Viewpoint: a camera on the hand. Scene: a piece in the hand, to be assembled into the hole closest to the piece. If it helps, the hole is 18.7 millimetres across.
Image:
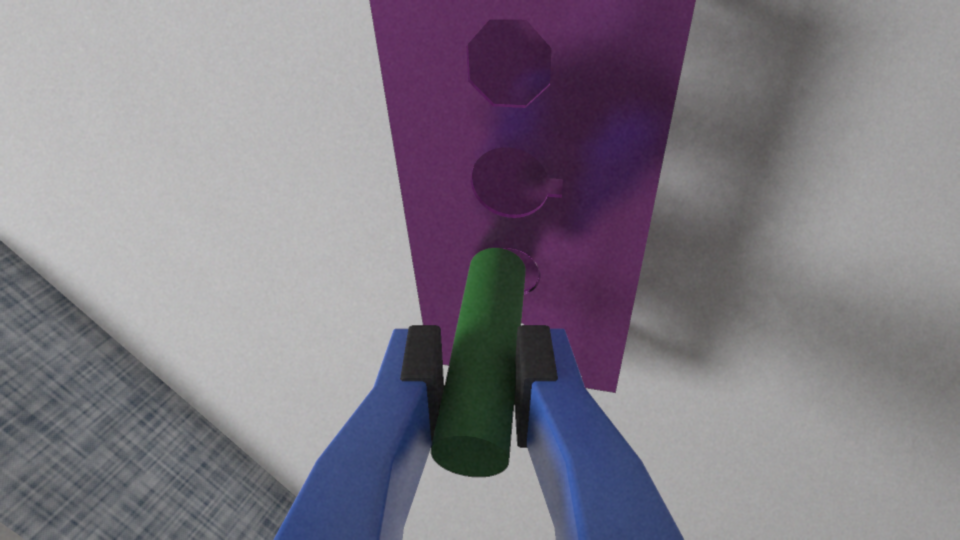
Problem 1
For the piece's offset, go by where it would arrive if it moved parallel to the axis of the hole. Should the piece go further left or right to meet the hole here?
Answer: right
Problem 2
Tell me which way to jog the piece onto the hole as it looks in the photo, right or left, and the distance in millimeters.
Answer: Right, 4.1 millimeters
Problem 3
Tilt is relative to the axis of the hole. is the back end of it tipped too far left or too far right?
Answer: right
